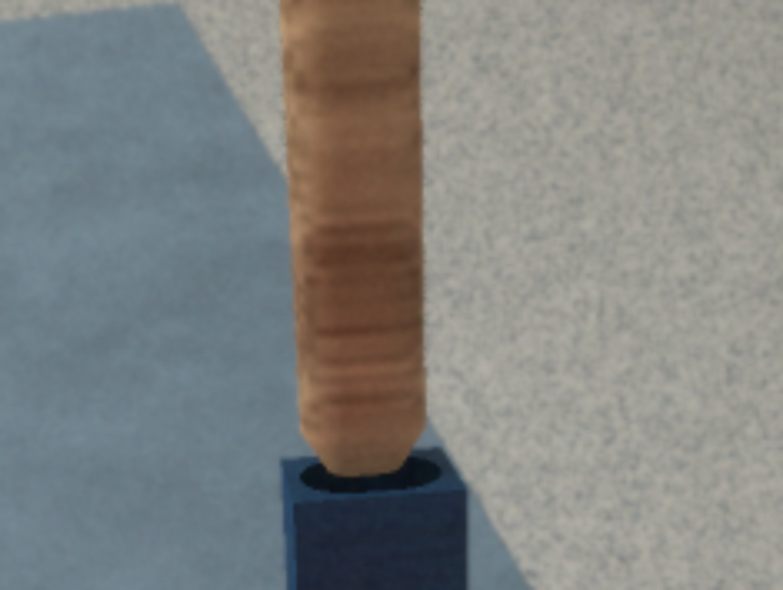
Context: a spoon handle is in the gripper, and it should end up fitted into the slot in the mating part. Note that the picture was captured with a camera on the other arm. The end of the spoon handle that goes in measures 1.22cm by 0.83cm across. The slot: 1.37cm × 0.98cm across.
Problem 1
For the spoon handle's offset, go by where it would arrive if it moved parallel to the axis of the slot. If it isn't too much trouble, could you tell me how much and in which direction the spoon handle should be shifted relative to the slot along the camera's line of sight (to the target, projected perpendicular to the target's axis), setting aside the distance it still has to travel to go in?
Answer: 1.6 mm toward the camera
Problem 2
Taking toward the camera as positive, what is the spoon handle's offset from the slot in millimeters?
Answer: -1.6 mm
